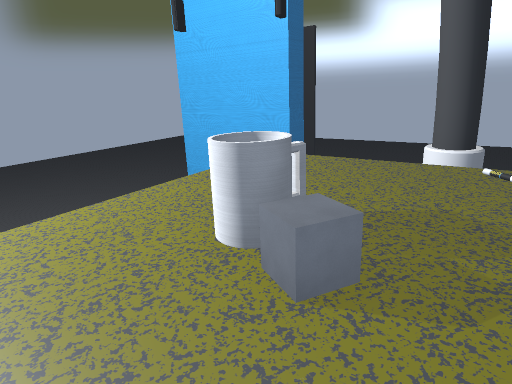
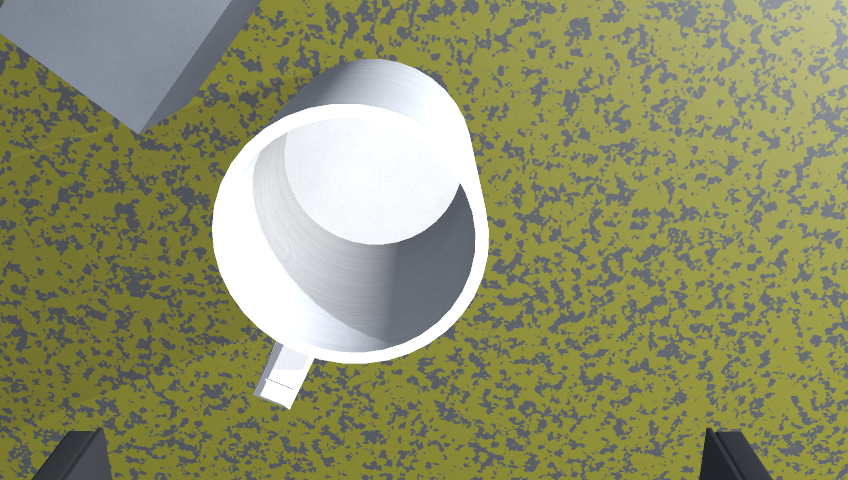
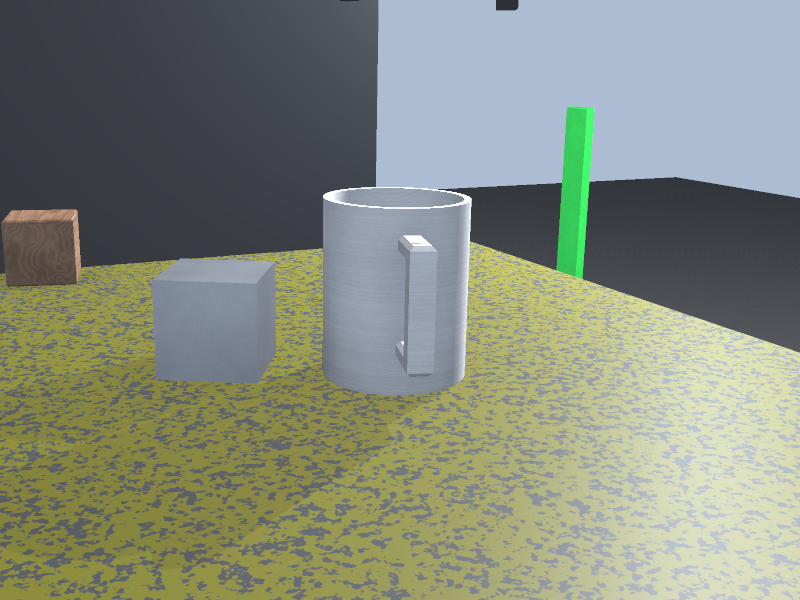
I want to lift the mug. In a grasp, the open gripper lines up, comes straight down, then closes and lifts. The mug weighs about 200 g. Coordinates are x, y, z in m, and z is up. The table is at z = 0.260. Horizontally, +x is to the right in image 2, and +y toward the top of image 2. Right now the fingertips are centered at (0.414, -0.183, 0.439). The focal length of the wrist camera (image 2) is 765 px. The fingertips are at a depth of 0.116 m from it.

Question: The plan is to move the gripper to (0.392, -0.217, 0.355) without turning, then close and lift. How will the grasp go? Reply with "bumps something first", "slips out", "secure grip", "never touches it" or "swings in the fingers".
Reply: never touches it

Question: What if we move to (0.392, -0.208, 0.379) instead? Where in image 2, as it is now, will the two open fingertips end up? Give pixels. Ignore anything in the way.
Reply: (130, 391) and (510, 391)

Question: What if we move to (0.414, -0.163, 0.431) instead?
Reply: (109, 316) and (699, 315)
